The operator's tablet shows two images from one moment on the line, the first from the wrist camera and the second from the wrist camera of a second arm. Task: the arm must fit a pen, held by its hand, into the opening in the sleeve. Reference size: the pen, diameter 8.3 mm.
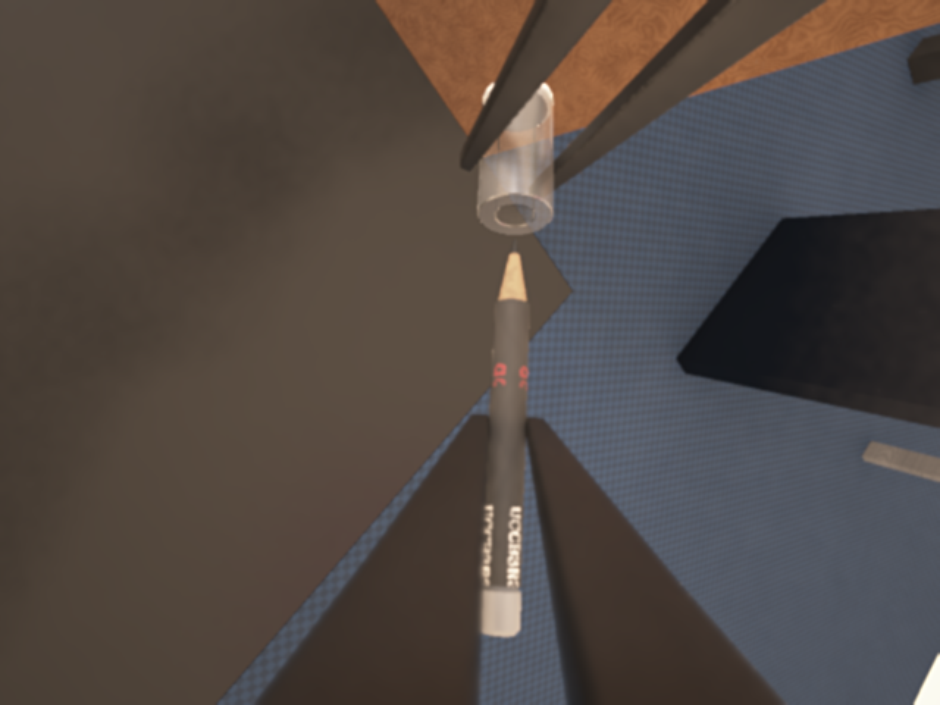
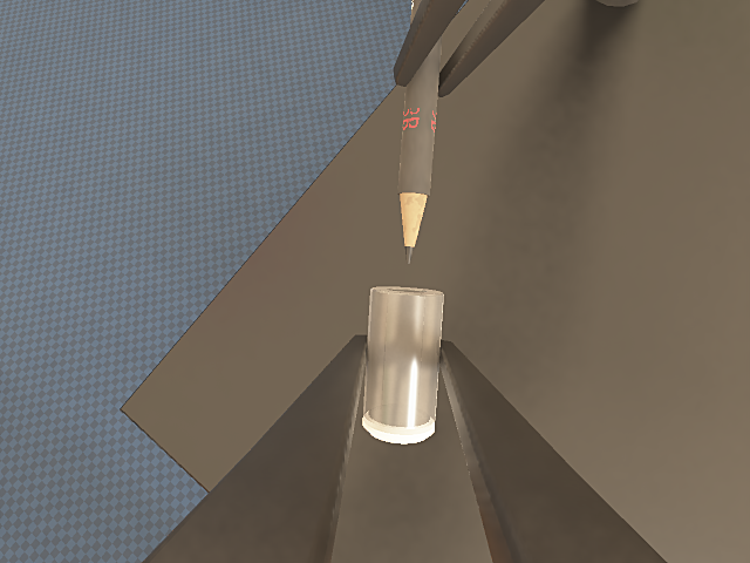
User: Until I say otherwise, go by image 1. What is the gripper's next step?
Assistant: It's lined up and straight, so guide it straight in.
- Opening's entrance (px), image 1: [515, 216]
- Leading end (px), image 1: [515, 240]
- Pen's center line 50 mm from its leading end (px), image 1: [506, 440]
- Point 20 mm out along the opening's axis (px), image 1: [513, 287]
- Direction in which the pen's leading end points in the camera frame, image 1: [0.06, -0.94, 0.33]
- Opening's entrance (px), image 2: [407, 290]
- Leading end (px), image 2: [408, 263]
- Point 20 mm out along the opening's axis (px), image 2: [411, 213]
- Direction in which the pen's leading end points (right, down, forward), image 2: [-0.07, 1.00, 0.05]
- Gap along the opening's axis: 0.7 cm
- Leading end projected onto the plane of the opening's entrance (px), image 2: [406, 290]
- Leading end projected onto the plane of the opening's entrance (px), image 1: [515, 216]
